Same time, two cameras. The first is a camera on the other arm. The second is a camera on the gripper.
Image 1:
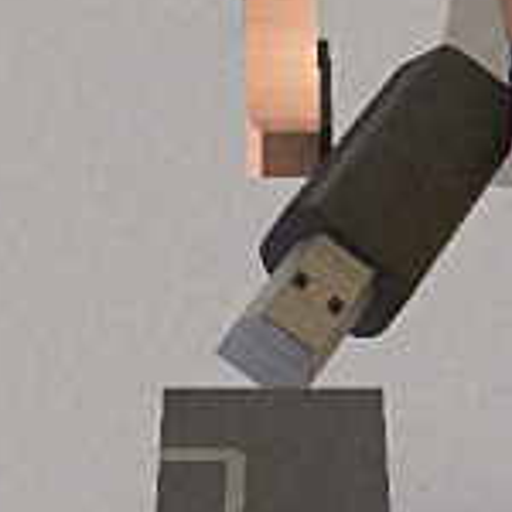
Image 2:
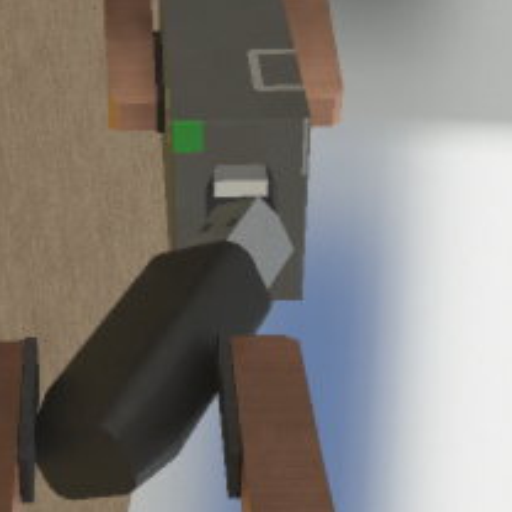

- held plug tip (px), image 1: (269, 358)
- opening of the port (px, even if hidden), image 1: (270, 481)
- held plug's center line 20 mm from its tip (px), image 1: (369, 224)
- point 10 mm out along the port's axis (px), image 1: (270, 397)
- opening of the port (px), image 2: (241, 192)
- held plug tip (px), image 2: (251, 227)
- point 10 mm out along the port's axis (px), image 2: (248, 239)
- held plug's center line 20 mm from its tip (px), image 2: (181, 324)
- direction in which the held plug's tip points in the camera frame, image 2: [0.44, -0.44, 0.79]
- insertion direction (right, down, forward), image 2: [0.00, -0.49, 0.87]
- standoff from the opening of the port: 11.6 mm
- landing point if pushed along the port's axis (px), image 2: (243, 172)
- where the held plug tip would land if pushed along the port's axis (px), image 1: (269, 455)
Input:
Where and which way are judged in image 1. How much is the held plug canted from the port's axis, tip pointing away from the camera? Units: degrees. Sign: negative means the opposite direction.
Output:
+1
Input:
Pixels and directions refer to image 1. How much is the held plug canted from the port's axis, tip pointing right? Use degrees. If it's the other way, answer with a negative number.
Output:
-26
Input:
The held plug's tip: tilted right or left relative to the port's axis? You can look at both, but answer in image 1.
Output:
left
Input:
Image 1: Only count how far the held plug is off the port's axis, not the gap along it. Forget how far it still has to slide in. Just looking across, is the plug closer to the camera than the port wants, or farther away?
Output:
closer
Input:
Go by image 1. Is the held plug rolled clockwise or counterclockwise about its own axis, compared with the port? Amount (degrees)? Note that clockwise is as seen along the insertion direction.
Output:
27° counterclockwise
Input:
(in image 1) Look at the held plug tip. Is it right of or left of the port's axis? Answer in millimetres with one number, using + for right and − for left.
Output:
-0.1
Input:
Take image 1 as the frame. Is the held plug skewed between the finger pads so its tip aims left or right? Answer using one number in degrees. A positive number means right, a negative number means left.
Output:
-26
